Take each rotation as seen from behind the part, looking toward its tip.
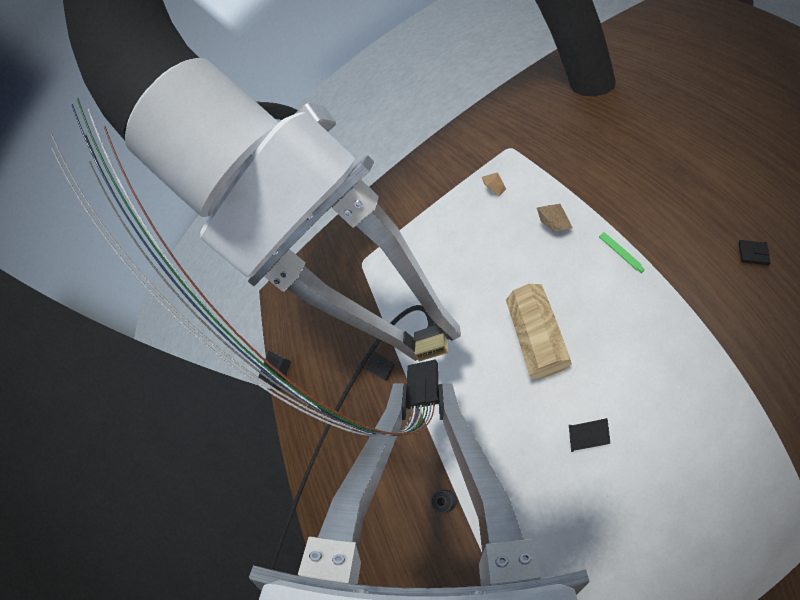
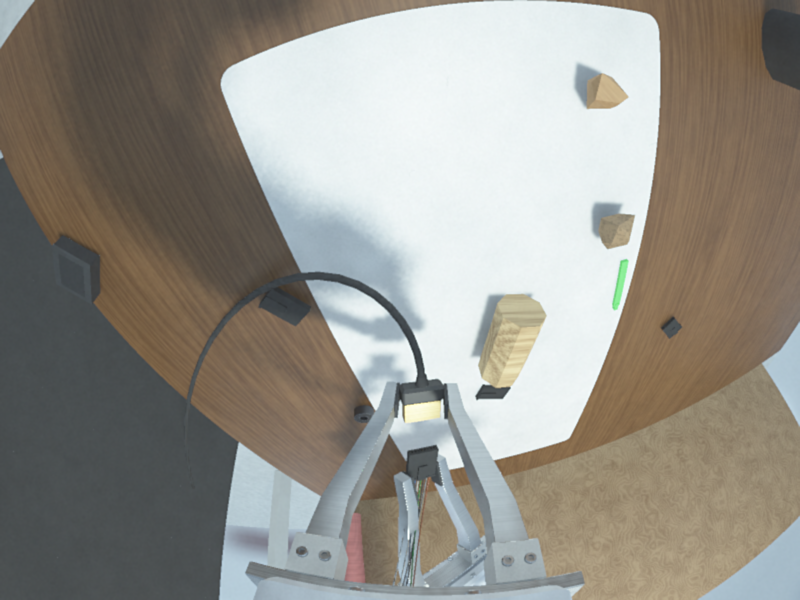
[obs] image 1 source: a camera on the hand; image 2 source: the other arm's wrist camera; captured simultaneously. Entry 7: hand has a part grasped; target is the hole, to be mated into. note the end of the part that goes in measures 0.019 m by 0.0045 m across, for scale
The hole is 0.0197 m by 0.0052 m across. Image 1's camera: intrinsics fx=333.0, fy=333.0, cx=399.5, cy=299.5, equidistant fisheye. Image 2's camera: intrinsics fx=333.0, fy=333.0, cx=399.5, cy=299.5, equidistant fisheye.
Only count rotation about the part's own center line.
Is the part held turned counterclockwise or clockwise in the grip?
counterclockwise

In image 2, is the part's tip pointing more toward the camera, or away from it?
toward

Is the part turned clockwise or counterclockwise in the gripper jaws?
counterclockwise

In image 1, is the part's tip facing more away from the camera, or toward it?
away
